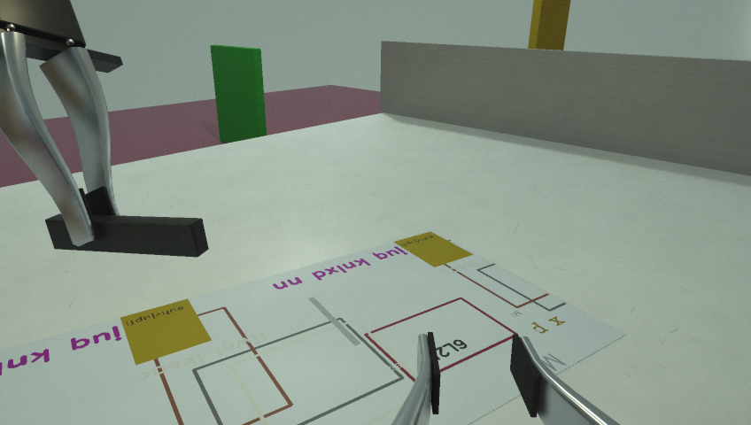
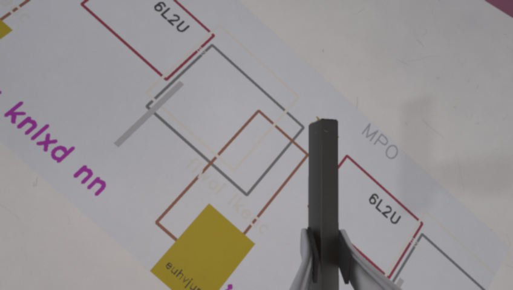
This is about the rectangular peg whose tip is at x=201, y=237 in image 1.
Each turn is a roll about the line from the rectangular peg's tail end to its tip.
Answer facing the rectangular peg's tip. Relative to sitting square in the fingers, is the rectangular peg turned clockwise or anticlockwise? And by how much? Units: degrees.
Anticlockwise, 14 degrees

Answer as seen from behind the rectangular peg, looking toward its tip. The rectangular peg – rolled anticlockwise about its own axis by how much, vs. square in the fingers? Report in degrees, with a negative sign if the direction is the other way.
-14

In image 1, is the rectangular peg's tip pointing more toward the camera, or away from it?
Toward

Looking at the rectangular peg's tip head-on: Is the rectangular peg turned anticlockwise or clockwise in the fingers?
Anticlockwise
